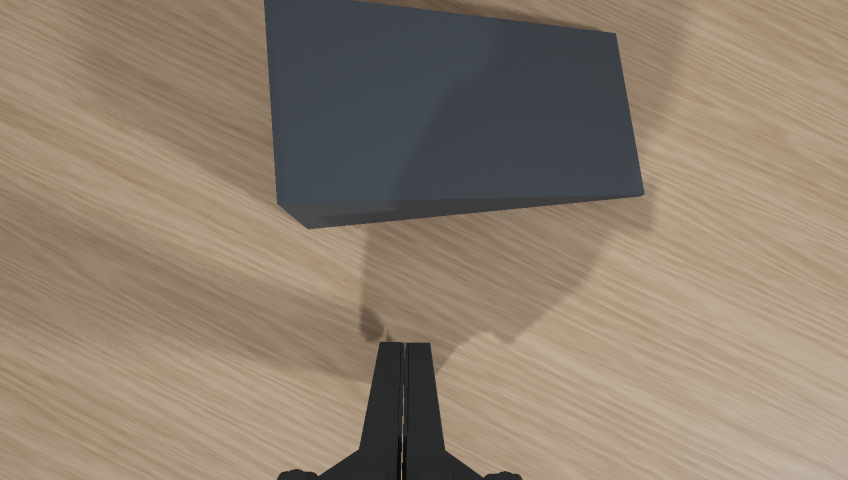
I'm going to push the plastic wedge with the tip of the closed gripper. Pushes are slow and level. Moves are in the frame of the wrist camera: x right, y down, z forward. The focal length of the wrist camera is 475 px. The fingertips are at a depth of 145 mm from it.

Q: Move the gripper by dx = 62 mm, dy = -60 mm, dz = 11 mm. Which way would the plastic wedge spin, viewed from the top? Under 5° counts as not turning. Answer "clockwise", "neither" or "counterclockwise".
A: counterclockwise

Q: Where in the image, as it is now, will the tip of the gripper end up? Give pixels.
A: (592, 175)
